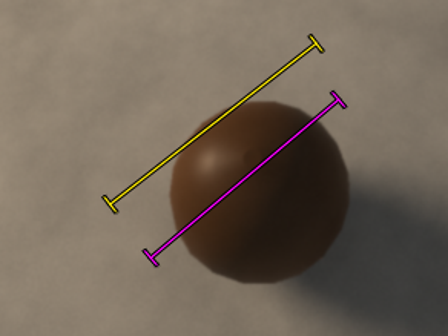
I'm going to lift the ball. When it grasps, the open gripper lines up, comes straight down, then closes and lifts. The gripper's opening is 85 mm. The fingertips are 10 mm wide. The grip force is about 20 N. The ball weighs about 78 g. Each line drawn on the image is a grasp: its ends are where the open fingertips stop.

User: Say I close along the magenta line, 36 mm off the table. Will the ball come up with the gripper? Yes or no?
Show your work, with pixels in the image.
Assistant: Open fingertips: (150, 257) and (338, 99)
Way in: clear.
The fingers overlap it by 27 mm from their tips.
Width at the pads: 61 mm
Once gripped, the pads press on it about 10° from head-on.
Weight: about 78 g
Center of mass: (261, 189), 6 mm horizontally from the middle of where it's gripped
The pads can hold that.
Answer: Yes
